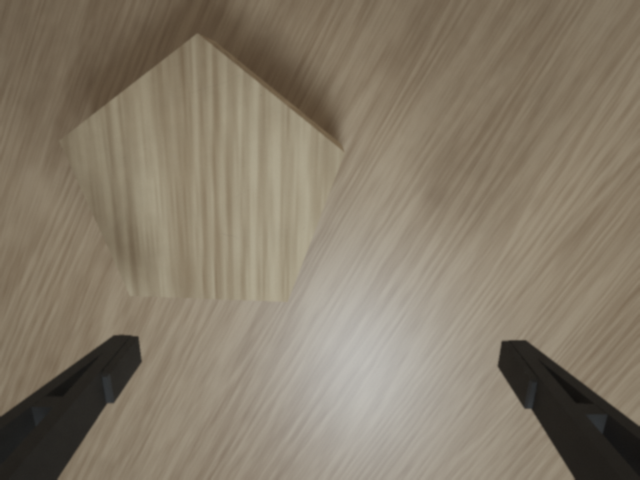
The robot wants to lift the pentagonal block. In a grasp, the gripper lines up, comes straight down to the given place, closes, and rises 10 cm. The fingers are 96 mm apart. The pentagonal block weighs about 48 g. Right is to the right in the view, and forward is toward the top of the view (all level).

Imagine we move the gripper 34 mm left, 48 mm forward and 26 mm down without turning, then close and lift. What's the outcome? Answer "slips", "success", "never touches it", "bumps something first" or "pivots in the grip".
success

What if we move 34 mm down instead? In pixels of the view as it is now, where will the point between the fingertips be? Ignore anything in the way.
(320, 296)

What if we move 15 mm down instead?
(320, 323)
